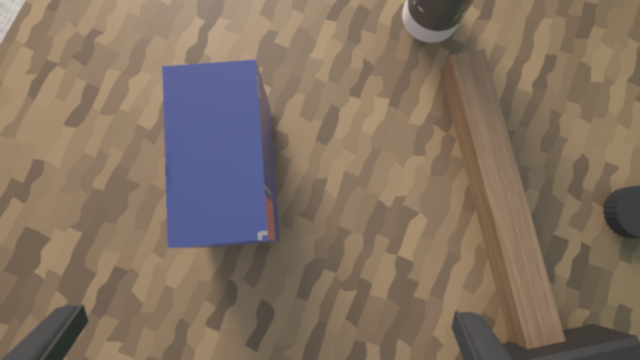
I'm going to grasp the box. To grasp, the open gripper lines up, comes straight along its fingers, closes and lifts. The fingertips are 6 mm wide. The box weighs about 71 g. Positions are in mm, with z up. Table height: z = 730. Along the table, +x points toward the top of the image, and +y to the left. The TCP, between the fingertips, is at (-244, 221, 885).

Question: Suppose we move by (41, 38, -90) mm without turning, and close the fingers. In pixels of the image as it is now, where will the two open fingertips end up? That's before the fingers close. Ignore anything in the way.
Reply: (115, 193) and (305, 196)

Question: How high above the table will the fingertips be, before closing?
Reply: 65 mm

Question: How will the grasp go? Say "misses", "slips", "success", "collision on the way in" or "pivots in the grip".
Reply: success
